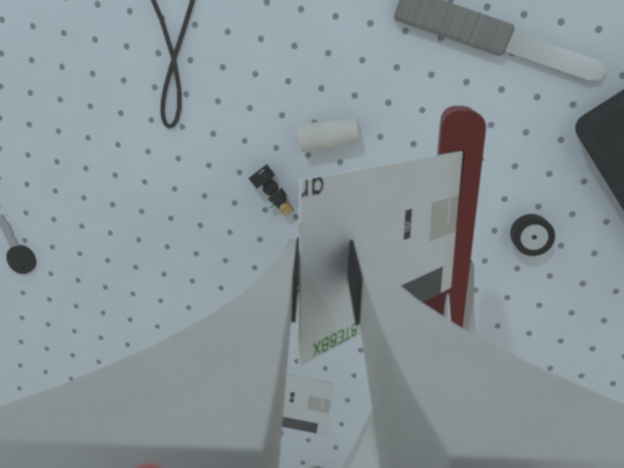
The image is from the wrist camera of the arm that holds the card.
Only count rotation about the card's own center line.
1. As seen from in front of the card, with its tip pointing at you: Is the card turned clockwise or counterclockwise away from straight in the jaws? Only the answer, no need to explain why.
clockwise
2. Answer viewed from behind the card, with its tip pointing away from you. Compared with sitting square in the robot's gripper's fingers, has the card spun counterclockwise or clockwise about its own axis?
counterclockwise
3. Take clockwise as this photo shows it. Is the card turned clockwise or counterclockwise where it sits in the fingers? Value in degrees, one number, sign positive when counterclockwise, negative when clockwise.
2
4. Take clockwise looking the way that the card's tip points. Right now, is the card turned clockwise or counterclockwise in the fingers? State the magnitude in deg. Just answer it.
counterclockwise, 2°
